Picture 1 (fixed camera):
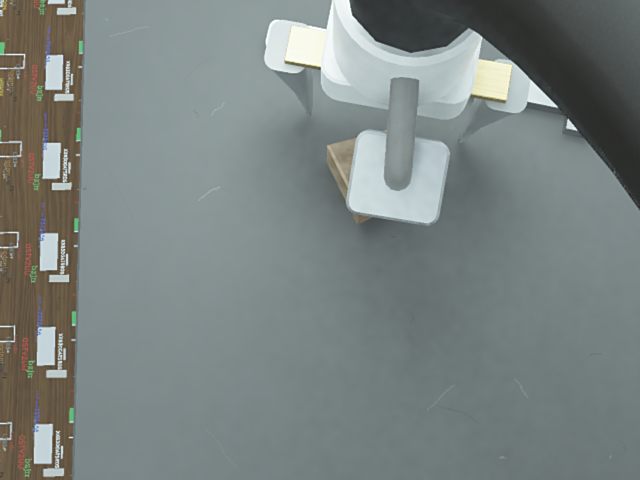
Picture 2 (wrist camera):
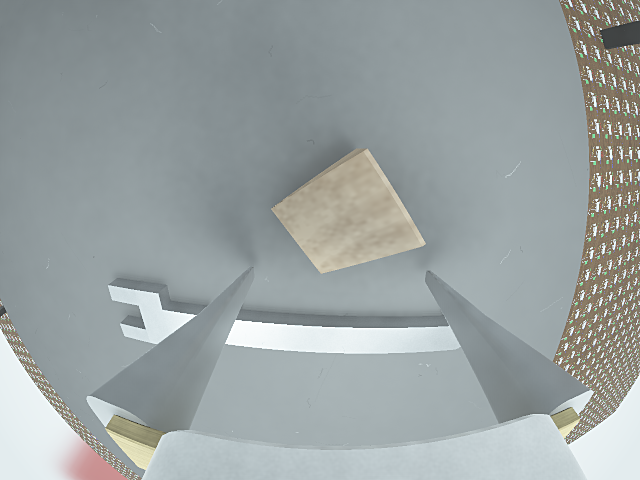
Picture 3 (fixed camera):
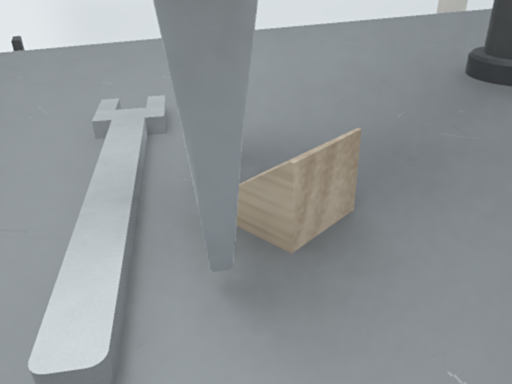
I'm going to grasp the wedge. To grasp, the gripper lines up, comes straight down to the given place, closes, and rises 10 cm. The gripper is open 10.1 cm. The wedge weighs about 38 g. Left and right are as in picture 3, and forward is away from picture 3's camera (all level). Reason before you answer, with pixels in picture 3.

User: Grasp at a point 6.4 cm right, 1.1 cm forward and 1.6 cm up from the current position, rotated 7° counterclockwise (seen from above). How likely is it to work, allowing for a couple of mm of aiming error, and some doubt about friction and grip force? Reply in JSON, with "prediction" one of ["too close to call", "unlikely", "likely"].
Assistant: Open fingertips: (301, 124) and (407, 210)
Their height above the table: 2.5 cm
Way in: clear.
The fingers overlap it by 1.6 cm from their tips.
They meet a corner or a slope.
That's too steep for friction to hold.
Answer: {"prediction": "unlikely"}
